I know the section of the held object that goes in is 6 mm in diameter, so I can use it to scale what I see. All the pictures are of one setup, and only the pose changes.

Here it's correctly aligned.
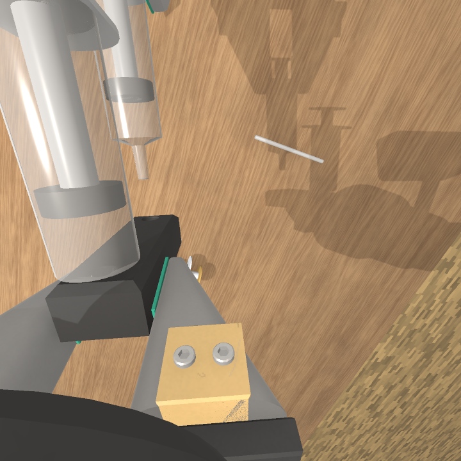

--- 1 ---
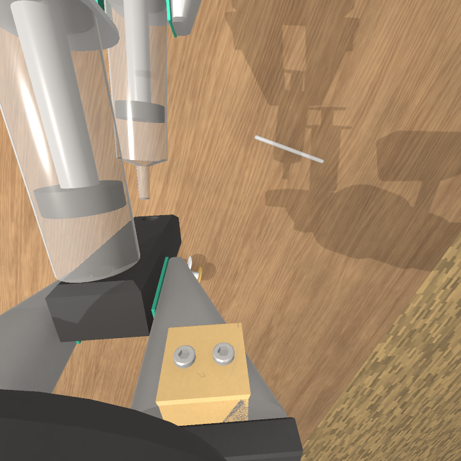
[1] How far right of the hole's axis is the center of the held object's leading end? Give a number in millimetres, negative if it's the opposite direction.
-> -1
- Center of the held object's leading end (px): (144, 198)
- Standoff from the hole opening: 11 mm

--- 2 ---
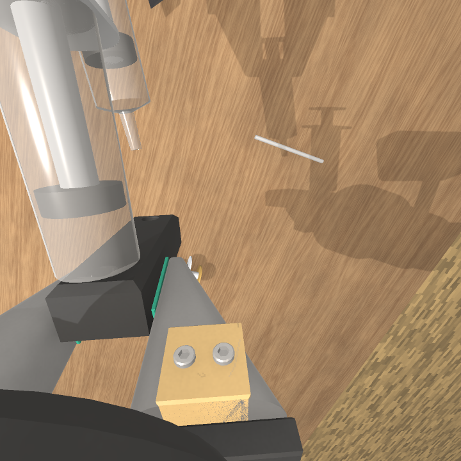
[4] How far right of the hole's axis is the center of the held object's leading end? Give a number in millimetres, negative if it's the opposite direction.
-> -1
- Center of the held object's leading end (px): (136, 149)
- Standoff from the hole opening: 33 mm

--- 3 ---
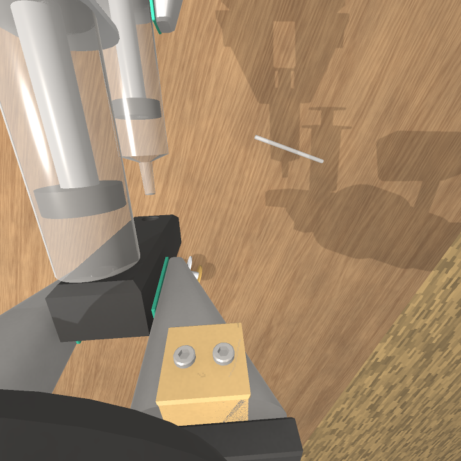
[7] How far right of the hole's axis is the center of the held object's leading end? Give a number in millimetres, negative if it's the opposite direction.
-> 2
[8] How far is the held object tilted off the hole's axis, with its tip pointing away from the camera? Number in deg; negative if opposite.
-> 0.0
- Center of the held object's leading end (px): (150, 194)
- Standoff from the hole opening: 12 mm

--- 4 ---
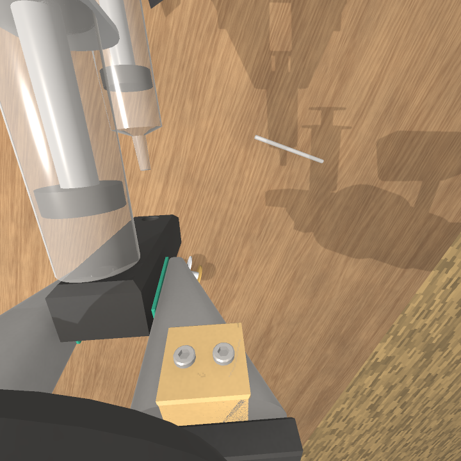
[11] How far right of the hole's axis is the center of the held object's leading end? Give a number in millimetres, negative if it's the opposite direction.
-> 1
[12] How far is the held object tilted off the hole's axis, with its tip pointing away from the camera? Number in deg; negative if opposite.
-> 1.8
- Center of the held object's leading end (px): (145, 169)
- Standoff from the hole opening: 24 mm
